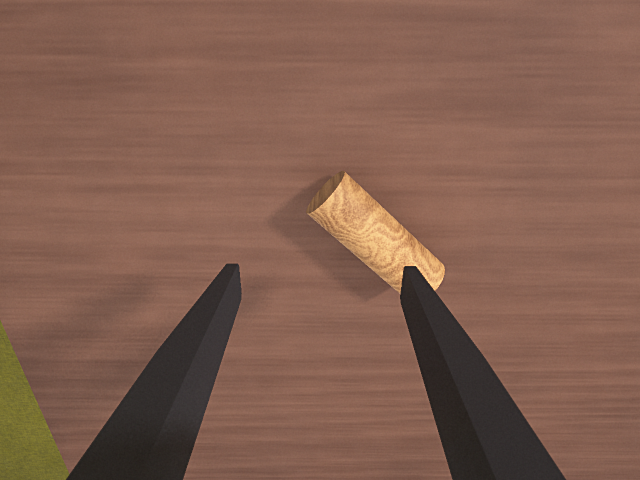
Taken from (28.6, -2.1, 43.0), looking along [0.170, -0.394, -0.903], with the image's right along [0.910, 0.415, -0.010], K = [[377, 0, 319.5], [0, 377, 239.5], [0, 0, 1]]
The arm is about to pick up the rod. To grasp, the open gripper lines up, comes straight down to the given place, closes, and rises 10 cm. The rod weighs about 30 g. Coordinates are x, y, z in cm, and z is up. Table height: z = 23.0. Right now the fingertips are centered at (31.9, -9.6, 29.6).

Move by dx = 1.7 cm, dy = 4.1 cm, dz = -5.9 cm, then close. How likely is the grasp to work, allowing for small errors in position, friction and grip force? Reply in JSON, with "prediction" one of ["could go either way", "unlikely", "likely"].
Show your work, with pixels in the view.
Open fingertips: (318, 171) and (447, 173)
Their height above the table: 0.7 cm
Way in: clear.
The fingers overlap it by 2.2 cm from their tips.
They meet a corner or a slope.
That's too steep for friction to hold.
Answer: {"prediction": "unlikely"}

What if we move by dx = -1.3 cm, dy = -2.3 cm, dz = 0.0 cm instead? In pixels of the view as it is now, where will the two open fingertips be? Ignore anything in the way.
(195, 311) and (349, 313)

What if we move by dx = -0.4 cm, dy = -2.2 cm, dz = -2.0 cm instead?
(225, 291) and (363, 293)
